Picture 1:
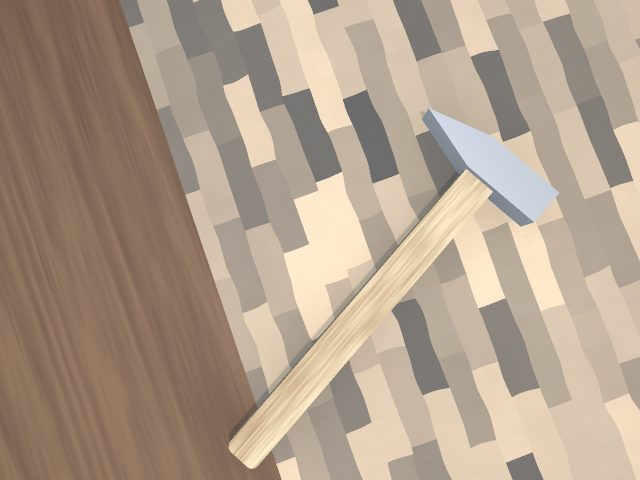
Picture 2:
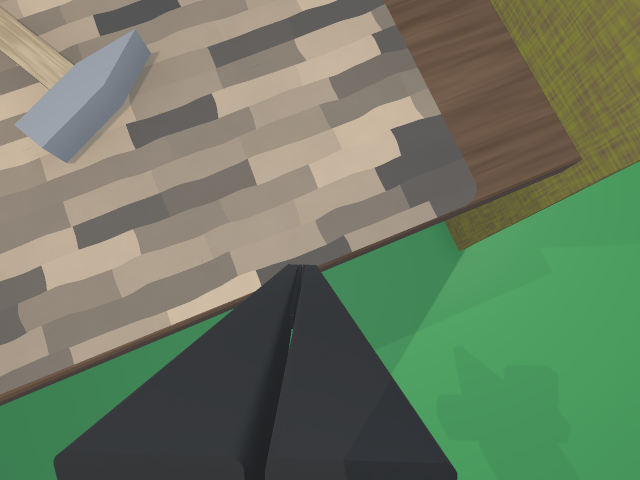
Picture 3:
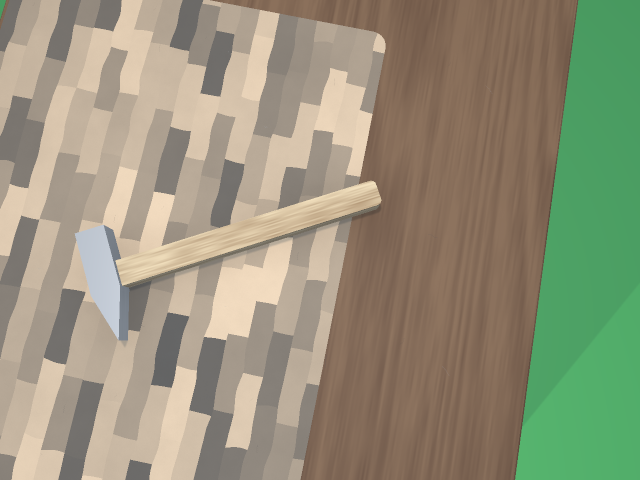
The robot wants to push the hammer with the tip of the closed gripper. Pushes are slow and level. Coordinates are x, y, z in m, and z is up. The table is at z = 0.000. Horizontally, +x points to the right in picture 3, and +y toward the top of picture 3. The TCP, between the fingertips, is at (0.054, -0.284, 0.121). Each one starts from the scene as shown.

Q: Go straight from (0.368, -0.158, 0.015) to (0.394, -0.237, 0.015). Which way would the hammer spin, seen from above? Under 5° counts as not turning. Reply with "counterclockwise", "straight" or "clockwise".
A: clockwise

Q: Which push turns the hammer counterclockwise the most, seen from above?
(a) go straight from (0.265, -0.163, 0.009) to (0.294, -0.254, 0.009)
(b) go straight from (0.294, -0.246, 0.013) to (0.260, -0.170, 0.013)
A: (b)

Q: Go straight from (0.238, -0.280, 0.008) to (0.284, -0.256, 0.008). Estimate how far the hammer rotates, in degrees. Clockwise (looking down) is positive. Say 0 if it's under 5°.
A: -22
